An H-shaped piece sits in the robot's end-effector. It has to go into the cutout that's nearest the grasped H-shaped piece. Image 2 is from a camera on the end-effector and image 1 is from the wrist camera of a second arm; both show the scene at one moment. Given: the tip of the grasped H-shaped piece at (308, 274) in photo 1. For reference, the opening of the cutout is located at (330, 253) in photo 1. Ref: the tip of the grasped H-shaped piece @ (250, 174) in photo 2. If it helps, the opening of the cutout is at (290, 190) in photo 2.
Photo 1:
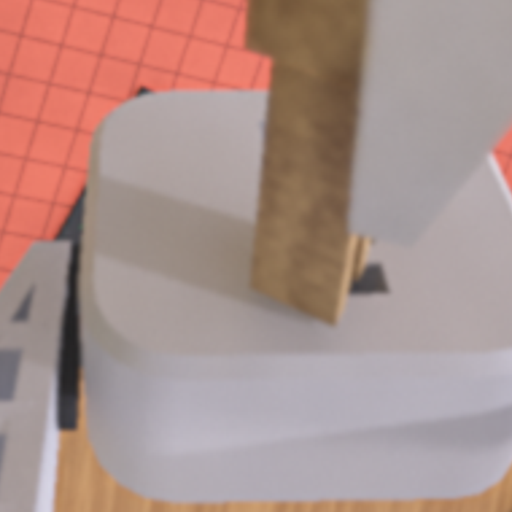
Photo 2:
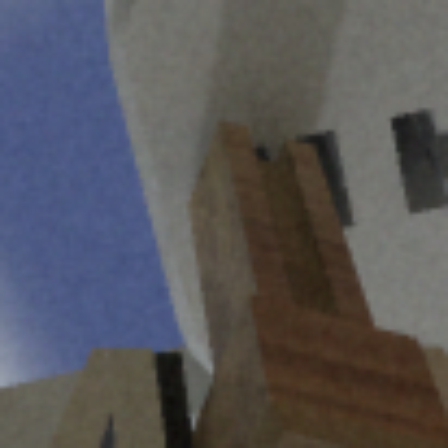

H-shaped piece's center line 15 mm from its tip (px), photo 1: (326, 148)
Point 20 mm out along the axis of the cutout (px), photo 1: (357, 81)
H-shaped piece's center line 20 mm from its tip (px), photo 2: (287, 326)
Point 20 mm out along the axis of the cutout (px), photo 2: (334, 343)
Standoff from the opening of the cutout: 0.6 mm
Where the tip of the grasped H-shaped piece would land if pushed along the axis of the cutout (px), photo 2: (249, 171)
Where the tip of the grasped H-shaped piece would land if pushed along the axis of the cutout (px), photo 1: (308, 279)

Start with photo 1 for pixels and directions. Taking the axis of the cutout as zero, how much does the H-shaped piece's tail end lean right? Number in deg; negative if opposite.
0

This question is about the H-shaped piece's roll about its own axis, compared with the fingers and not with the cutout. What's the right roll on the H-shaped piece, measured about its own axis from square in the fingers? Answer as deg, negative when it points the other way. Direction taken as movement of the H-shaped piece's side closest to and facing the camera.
-16

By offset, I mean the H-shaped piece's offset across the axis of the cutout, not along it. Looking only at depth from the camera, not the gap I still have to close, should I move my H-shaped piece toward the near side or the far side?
Toward the far side.

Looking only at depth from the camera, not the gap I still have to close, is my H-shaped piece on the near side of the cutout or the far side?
It's on the near side.

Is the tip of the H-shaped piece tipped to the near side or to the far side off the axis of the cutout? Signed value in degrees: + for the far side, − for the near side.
0

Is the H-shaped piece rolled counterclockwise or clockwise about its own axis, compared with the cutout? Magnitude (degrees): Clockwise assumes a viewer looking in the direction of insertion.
31 degrees clockwise

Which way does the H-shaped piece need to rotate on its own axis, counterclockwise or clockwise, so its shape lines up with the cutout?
Counterclockwise
